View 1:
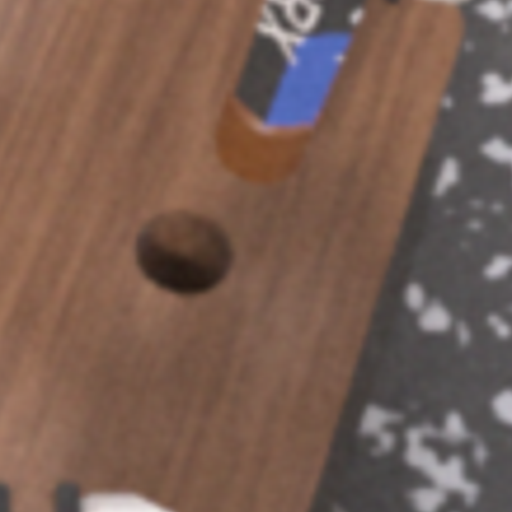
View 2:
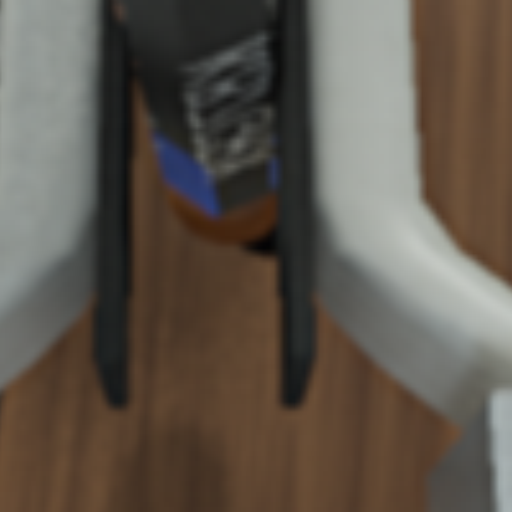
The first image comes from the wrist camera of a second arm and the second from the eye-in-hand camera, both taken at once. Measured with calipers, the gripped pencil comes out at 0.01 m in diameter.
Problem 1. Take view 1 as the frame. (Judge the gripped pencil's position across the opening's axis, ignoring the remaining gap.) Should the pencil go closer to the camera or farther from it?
Closer
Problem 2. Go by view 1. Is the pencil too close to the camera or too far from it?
Too far
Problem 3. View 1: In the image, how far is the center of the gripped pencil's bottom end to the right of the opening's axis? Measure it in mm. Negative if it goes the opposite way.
4.7
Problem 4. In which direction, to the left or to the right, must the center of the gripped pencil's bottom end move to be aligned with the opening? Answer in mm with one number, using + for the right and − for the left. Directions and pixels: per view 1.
-4.7
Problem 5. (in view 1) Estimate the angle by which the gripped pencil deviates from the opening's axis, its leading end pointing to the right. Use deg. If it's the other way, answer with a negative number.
-3
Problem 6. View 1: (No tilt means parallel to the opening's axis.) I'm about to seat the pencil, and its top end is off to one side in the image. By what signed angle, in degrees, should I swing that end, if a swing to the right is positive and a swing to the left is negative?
-3°
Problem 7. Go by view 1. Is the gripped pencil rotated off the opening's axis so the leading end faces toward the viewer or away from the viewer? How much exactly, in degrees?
Toward, 2°
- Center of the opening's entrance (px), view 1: (184, 252)
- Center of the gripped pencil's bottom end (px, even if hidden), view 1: (256, 150)
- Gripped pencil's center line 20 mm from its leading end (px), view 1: (302, 34)
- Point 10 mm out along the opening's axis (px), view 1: (196, 206)
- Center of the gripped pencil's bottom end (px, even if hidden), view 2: (228, 187)
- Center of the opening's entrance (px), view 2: (277, 197)
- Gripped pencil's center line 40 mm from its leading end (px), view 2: (204, 34)
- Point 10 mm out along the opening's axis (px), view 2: (281, 166)
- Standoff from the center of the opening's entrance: 17.3 mm
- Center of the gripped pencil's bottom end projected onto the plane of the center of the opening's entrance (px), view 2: (226, 239)
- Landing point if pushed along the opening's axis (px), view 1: (231, 234)
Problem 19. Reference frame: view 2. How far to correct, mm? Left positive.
-4.8 mm
